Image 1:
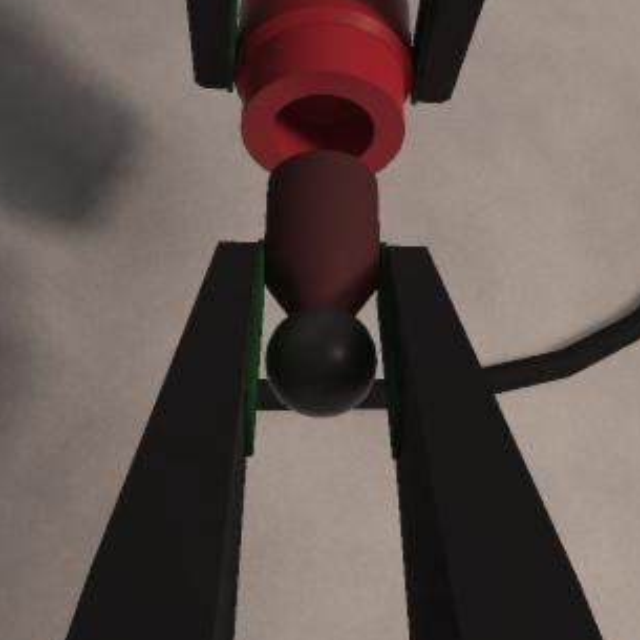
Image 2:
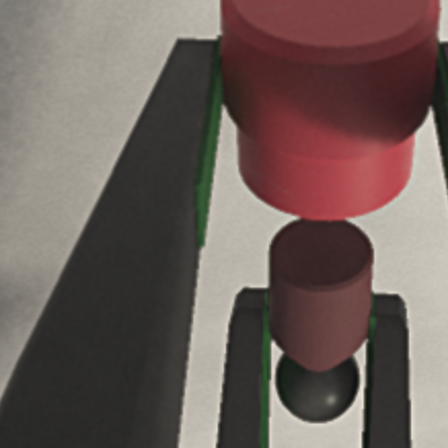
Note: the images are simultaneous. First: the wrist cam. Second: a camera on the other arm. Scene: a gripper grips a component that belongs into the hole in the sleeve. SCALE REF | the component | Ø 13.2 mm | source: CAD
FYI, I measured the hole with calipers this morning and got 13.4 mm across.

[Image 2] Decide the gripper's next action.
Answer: Shift the component 3.2 mm farther from the camera. Then push it straight in.
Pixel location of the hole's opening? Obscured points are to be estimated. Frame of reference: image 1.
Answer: (322, 132)
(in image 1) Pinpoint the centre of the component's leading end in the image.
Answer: (322, 185)
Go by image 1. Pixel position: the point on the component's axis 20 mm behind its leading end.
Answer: (321, 323)
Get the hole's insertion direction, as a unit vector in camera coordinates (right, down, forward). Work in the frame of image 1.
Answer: [0.01, -0.77, 0.64]
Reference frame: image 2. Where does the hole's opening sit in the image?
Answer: (325, 158)
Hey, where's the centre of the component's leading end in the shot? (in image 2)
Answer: (321, 249)
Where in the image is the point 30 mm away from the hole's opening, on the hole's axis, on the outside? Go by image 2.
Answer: (319, 326)
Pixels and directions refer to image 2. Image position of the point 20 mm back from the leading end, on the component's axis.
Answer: (318, 355)
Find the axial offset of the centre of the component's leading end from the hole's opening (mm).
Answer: 12.0
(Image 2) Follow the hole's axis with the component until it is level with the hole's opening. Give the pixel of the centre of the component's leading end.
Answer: (323, 176)
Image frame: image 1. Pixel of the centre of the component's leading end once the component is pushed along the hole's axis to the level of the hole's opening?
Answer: (323, 114)
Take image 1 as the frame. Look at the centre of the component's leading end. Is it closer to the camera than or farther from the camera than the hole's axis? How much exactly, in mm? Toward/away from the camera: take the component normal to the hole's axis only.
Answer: 3.2 mm closer
